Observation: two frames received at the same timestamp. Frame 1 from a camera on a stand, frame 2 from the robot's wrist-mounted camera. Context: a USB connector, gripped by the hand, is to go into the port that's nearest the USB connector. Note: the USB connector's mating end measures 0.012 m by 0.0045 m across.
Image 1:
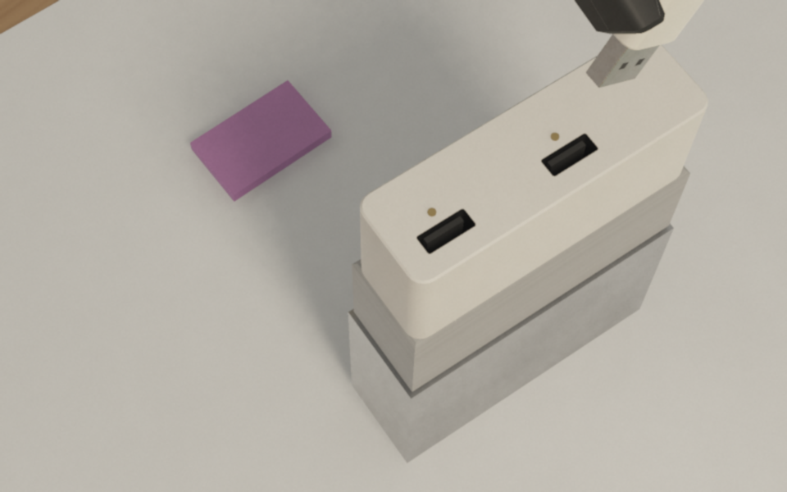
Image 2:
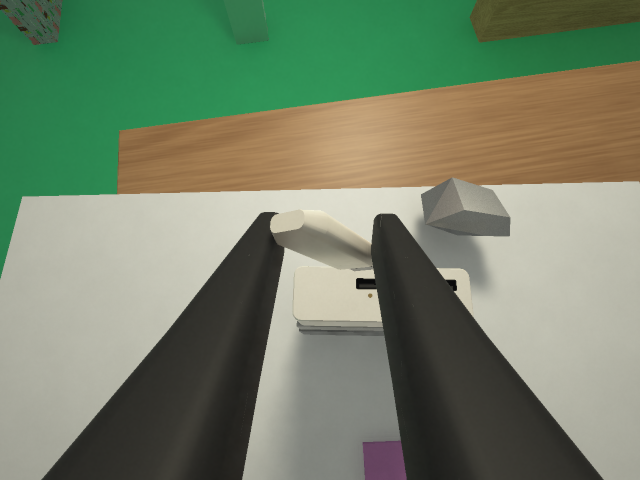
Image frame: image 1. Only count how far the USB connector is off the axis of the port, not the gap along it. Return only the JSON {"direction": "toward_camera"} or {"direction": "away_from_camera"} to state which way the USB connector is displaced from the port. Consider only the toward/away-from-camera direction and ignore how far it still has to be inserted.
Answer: {"direction": "away_from_camera"}
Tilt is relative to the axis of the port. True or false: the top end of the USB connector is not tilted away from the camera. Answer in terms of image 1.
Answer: False
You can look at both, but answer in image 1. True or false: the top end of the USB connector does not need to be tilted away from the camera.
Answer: True
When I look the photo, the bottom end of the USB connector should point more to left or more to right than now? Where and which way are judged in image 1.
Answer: right
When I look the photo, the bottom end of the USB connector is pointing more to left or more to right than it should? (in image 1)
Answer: left
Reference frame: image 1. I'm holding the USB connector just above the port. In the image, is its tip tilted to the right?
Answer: No
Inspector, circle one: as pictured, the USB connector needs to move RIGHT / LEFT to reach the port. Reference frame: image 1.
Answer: Left
